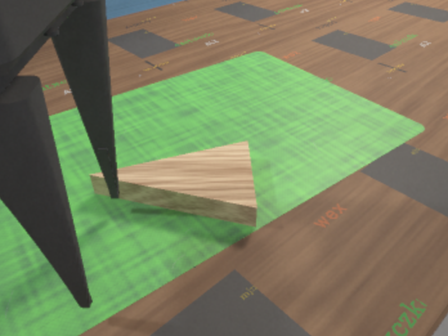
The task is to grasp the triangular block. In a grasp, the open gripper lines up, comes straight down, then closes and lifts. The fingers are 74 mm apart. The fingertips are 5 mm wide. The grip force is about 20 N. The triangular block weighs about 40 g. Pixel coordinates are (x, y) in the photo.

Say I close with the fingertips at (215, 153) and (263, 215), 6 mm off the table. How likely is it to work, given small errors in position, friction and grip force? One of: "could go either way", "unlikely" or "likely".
could go either way
